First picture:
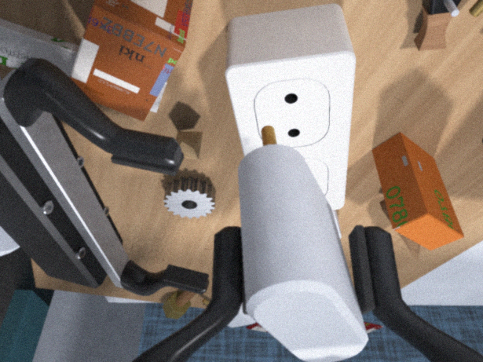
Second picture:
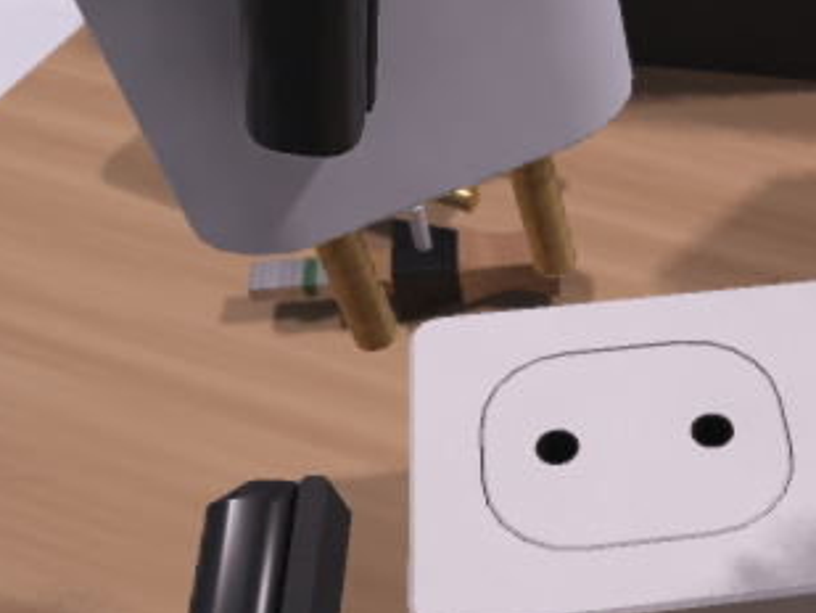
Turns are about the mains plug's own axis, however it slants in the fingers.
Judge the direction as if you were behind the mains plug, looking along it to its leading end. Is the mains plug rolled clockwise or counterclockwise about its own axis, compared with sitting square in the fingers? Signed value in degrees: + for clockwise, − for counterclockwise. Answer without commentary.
-27.0
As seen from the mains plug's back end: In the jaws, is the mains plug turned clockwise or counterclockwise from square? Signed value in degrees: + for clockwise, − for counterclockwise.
-27.0
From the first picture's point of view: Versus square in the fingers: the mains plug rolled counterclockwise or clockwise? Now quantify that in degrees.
27.0 degrees counterclockwise
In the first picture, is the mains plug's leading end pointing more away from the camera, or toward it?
Away
